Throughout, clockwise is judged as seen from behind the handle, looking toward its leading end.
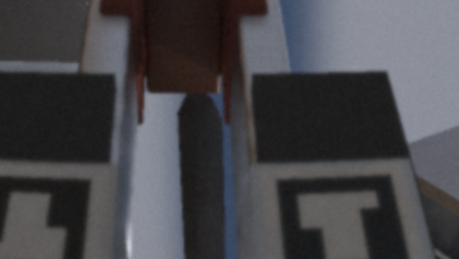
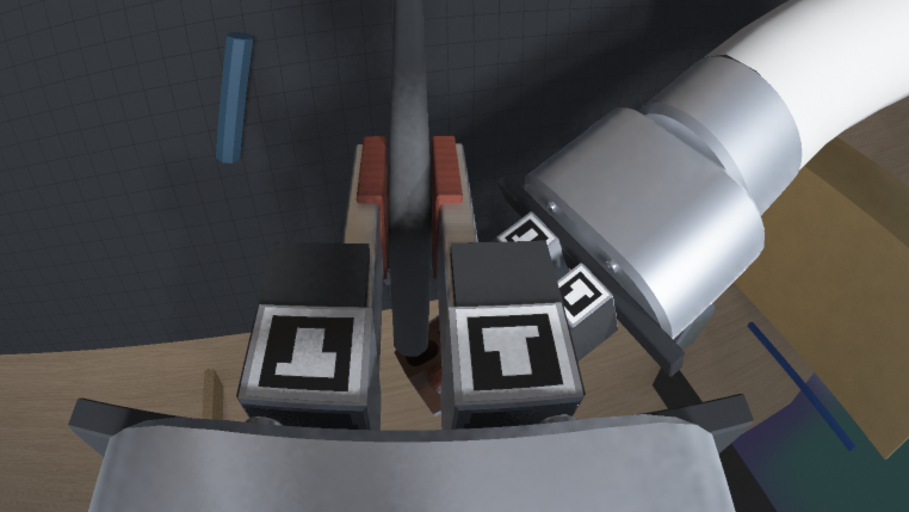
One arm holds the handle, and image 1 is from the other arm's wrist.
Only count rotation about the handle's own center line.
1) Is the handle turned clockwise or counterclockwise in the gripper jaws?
clockwise
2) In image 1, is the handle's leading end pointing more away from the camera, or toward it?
toward
